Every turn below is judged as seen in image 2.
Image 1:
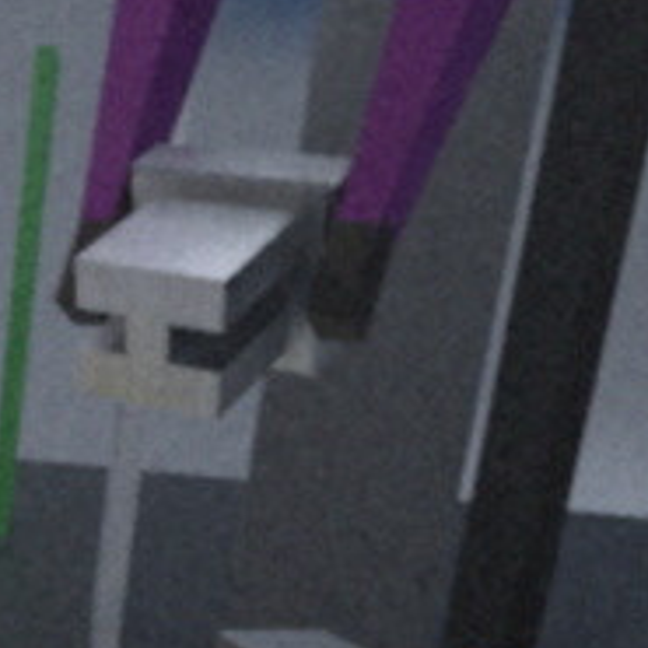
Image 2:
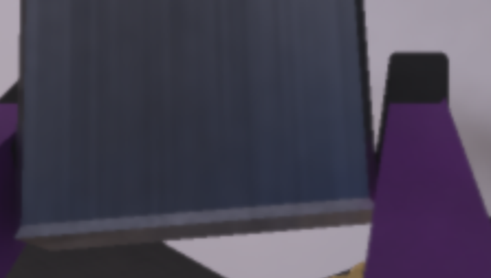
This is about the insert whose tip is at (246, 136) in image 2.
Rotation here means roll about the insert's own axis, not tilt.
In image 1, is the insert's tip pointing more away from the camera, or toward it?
Toward
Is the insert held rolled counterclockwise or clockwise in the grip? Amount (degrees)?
Counterclockwise, 5°
